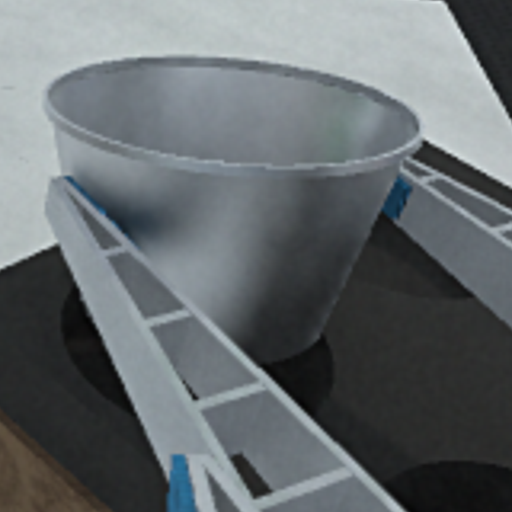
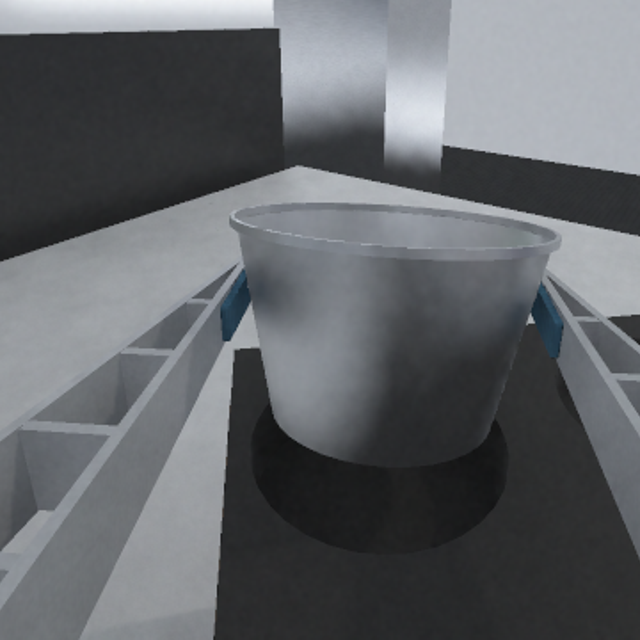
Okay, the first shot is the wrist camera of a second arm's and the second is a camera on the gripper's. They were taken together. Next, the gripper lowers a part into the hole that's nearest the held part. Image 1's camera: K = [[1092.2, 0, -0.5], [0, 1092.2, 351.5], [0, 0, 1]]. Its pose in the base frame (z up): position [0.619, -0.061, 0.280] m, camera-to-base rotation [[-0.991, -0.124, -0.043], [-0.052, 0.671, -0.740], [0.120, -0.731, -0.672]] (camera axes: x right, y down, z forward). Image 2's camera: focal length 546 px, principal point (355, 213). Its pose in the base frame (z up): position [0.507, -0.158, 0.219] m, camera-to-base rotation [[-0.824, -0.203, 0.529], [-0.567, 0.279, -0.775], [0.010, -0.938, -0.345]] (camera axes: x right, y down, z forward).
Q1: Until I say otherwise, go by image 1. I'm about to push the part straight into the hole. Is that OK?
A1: No. Tilt the part's top 9 degrees to the right and 11 degrees nearer to the camera, pivoting on its lower end. Then push it straight in.
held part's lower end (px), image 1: (201, 306)
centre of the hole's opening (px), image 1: (197, 338)
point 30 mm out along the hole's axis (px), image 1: (231, 234)
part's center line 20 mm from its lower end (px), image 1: (212, 225)
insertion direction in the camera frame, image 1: [-0.12, 0.73, 0.67]
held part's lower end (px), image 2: (380, 405)
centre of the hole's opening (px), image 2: (378, 436)
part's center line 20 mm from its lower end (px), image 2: (385, 328)
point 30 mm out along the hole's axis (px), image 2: (381, 334)
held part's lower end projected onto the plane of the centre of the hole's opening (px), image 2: (379, 430)
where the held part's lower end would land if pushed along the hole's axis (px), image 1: (192, 332)
